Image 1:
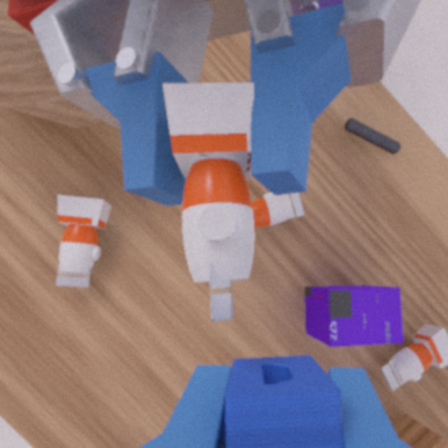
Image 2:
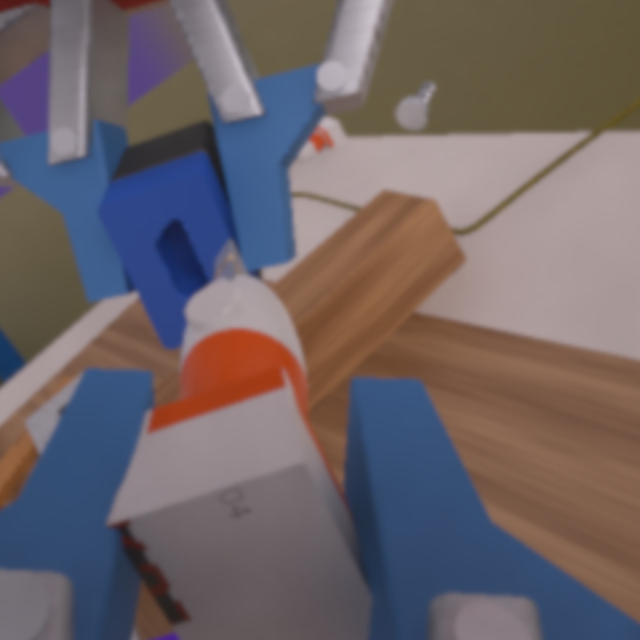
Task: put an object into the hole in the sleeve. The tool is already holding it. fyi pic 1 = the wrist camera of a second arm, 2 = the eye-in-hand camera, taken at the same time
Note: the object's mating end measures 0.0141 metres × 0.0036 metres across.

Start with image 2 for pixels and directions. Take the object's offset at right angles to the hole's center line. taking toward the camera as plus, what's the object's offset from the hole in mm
+5.0 mm
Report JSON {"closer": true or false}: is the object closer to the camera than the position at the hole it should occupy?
{"closer": true}
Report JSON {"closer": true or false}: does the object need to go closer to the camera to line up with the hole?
{"closer": false}
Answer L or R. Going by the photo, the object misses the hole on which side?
R
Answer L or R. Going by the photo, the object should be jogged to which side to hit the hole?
L
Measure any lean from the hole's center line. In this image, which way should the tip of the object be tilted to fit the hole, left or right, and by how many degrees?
Right, 2.0 degrees
